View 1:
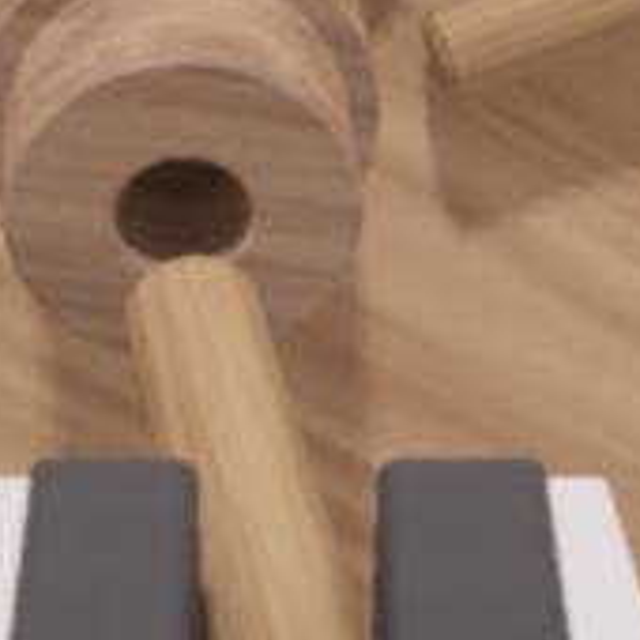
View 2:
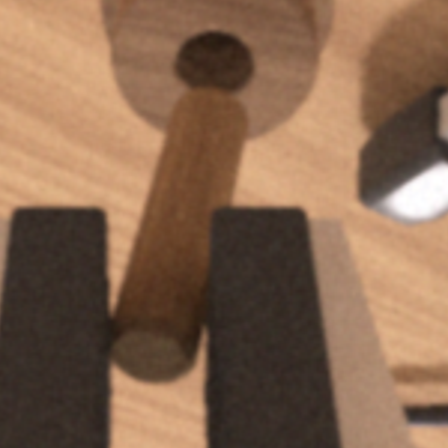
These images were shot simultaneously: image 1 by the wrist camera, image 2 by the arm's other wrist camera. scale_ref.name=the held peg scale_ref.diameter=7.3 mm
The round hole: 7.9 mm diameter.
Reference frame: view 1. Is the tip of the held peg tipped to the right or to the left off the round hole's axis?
left
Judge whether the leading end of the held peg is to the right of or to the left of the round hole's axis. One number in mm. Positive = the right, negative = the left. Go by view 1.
0.0
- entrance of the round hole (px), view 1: (183, 219)
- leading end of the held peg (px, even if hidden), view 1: (189, 305)
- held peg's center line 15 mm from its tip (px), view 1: (237, 477)
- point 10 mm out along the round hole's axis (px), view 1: (190, 320)
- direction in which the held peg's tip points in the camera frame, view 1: [-0.18, -0.62, 0.76]
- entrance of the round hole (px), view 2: (214, 65)
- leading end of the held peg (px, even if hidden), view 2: (211, 115)
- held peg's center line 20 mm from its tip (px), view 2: (176, 252)
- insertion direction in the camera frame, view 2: [0.07, -0.64, 0.77]
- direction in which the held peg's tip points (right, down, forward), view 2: [0.18, -0.63, 0.76]
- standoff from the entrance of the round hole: 8.6 mm
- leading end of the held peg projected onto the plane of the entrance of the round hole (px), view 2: (214, 65)
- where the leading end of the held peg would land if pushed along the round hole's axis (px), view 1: (183, 218)
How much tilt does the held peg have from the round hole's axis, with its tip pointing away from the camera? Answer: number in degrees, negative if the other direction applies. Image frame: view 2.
0
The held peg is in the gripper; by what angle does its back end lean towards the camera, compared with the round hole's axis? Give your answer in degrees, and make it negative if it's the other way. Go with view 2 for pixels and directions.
0
